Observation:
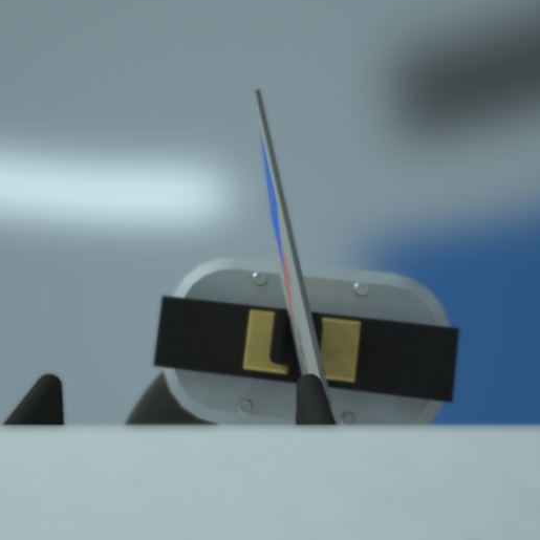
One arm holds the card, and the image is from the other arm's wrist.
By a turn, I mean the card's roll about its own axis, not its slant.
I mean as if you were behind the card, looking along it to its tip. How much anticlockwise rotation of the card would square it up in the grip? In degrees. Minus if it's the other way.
19
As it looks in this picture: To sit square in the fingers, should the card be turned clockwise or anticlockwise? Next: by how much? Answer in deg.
19 deg clockwise
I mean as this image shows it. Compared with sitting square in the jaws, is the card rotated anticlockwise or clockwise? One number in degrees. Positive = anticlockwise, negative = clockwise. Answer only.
19
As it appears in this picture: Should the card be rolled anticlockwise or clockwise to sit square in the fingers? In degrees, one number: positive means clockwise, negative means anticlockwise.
19
